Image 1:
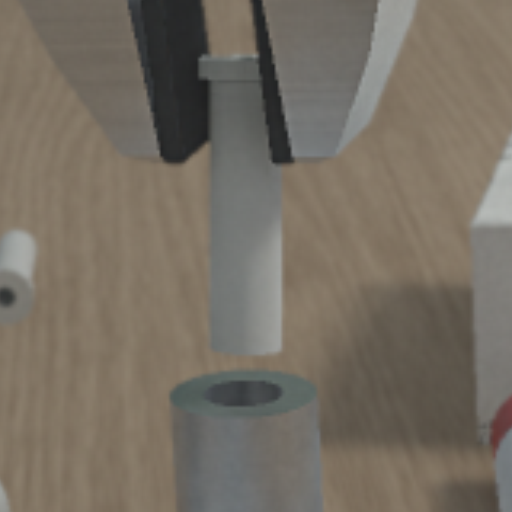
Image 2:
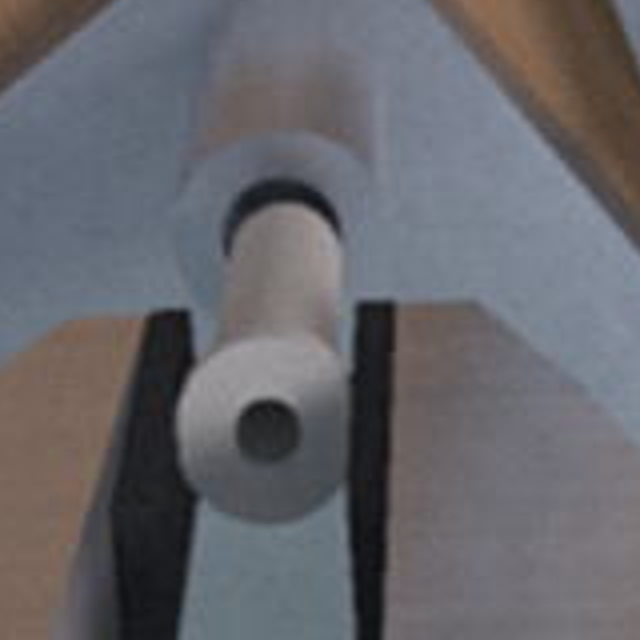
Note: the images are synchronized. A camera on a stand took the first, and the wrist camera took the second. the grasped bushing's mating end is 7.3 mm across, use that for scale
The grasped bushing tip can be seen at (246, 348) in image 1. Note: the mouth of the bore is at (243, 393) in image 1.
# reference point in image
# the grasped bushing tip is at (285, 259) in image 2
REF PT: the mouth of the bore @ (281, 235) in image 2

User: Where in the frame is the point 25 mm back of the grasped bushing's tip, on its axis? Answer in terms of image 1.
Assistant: (246, 104)
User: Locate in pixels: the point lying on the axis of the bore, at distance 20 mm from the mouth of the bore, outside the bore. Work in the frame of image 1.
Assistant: (232, 204)
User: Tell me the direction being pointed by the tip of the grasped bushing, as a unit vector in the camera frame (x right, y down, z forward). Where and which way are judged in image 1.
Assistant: [0.00, 1.00, 0.04]
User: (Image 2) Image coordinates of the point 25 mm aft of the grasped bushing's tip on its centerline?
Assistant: (271, 398)
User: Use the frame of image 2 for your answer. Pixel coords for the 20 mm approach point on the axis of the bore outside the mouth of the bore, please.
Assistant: (274, 384)
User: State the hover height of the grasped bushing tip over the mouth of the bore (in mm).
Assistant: 4.6 mm
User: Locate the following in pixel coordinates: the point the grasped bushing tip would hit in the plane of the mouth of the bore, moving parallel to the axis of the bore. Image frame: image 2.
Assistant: (286, 228)
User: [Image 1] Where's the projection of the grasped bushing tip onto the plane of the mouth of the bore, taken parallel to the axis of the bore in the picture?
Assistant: (248, 392)
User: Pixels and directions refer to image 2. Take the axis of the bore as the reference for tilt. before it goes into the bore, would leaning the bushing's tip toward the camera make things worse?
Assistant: no
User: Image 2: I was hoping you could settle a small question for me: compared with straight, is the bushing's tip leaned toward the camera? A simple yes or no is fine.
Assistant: No
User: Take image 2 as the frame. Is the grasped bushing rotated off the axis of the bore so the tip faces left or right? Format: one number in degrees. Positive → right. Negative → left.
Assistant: 1
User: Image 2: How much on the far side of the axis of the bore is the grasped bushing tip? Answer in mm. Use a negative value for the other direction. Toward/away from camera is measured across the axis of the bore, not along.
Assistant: -0.5
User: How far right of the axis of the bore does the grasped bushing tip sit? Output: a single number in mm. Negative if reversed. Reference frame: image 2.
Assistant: 0.4
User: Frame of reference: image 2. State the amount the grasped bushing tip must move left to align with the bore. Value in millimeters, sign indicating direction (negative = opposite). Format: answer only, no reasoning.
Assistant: 0.4
